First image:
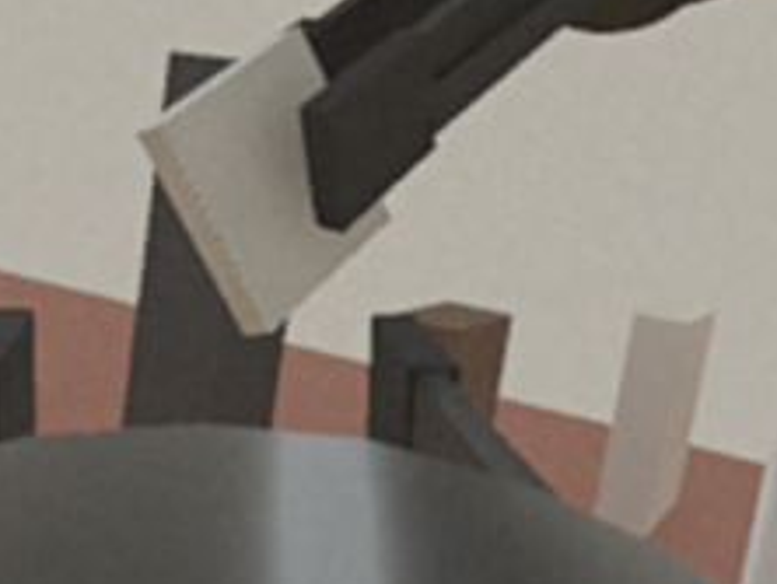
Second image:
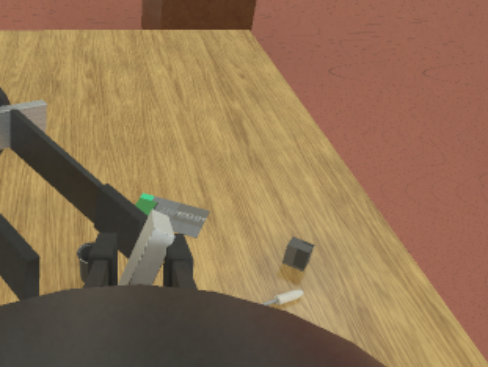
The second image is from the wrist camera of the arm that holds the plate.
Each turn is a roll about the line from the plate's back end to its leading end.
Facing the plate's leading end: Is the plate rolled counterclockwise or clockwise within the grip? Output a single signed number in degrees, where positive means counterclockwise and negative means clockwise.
+23
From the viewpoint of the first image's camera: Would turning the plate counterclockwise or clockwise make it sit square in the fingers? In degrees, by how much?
Clockwise, 23 degrees
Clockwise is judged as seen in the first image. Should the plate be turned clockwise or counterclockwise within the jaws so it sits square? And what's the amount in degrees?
Clockwise, 23 degrees
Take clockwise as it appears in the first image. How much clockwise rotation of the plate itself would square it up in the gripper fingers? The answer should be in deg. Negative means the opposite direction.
+23
